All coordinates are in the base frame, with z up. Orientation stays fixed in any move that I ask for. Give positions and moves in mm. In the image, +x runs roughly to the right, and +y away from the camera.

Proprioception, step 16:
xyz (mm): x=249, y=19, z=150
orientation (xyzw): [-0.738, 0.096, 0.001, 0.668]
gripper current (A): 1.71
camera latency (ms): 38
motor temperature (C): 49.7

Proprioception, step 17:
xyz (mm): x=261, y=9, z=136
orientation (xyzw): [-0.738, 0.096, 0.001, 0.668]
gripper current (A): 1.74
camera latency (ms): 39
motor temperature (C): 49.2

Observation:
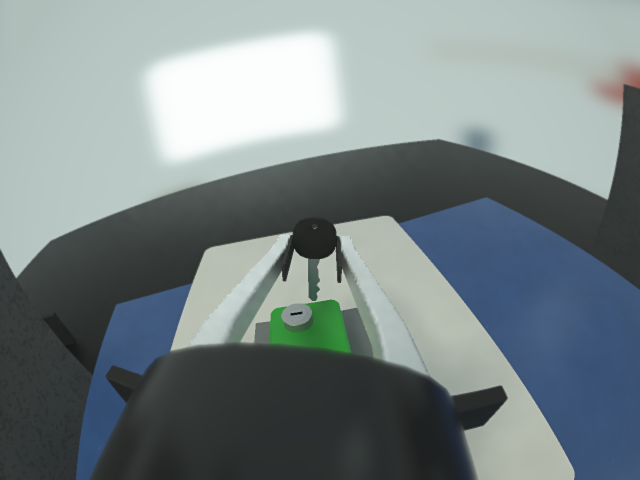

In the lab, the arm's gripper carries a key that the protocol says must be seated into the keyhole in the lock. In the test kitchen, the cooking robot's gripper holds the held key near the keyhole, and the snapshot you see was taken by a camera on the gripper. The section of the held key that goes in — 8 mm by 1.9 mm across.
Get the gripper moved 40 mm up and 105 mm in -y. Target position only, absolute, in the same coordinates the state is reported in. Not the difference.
x=261, y=-96, z=176
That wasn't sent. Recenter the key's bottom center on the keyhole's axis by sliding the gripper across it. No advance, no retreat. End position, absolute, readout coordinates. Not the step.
x=247, y=6, z=136
